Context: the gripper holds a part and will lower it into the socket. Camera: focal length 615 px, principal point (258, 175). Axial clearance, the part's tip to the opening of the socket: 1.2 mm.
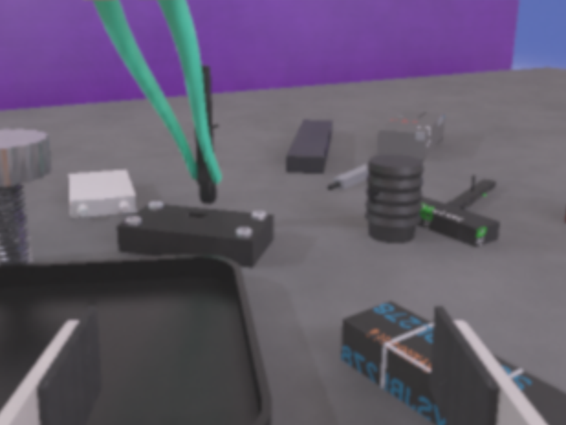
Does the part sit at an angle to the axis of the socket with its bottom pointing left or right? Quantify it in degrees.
Right, 1.2°
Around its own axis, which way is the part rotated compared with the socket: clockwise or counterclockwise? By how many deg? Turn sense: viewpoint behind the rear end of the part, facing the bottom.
Unclear from this view: somewhere between 30.0° clockwise and 18.0° counterclockwise. I'd look again from closer, or from another side.
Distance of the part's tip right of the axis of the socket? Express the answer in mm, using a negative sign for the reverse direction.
5.5
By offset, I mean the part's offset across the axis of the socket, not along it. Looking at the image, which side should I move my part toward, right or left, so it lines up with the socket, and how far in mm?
Left, 5.5 mm
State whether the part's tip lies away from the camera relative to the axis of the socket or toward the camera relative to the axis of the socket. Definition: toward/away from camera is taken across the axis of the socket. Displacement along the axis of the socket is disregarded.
Away
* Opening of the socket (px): (196, 214)
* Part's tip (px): (207, 203)
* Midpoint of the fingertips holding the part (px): (207, 180)
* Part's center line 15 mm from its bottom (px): (206, 173)
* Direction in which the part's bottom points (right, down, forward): [0.02, 0.96, 0.27]
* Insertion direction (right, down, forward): [0.00, 0.96, 0.27]
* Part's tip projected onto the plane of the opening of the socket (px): (207, 205)
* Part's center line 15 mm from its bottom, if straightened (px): (206, 173)
